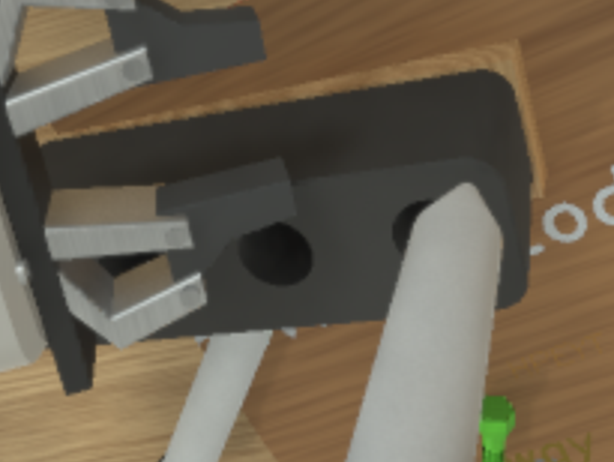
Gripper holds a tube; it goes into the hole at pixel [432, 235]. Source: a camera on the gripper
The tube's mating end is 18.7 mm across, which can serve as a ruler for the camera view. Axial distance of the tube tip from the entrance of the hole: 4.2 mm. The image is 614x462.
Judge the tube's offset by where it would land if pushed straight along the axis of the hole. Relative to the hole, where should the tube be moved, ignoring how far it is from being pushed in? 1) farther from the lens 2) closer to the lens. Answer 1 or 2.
1

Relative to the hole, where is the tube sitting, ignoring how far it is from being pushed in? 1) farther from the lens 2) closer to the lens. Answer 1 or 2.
2

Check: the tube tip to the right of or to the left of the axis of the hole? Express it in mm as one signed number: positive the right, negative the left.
+5.8

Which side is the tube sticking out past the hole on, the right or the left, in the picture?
right

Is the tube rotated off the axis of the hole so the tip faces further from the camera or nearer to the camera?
Nearer

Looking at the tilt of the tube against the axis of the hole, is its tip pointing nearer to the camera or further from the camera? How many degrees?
3° nearer

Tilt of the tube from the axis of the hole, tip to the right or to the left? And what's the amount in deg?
1° right

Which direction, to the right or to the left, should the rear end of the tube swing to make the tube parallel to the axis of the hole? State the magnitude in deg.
1° right
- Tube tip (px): [467, 191]
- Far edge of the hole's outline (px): [426, 269]
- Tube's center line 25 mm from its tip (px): [451, 264]
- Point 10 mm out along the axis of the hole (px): [427, 261]
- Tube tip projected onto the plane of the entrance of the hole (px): [468, 182]
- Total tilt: 4°
